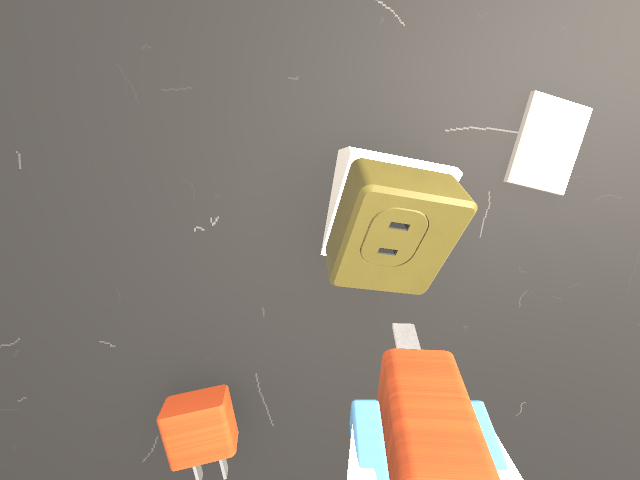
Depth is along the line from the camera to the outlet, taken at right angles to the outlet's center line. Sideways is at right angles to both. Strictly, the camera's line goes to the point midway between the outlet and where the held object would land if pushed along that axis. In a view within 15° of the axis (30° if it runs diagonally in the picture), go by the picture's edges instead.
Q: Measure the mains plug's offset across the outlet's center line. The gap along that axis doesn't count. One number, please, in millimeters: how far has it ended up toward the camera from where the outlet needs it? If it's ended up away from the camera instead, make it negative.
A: -7 mm
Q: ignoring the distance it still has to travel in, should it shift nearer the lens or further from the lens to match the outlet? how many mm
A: nearer the lens, 7 mm
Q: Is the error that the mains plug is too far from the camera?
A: Yes
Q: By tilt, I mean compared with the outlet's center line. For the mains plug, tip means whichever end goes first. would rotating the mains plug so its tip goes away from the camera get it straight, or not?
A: no
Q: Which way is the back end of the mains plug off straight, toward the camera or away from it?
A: Toward the camera, by 12°.
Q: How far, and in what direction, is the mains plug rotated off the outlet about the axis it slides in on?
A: 13 degrees counterclockwise
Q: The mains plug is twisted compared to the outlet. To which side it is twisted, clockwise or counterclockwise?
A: Counterclockwise
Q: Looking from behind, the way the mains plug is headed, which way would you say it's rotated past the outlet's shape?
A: Counterclockwise.
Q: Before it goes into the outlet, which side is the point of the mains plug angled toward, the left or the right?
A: It's angled toward the right.
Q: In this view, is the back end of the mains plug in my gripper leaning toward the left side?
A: Yes
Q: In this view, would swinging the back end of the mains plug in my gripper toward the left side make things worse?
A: Yes
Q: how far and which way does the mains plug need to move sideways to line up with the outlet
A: 9 mm right
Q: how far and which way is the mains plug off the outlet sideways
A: 9 mm left
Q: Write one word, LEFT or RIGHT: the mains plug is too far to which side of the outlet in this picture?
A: LEFT
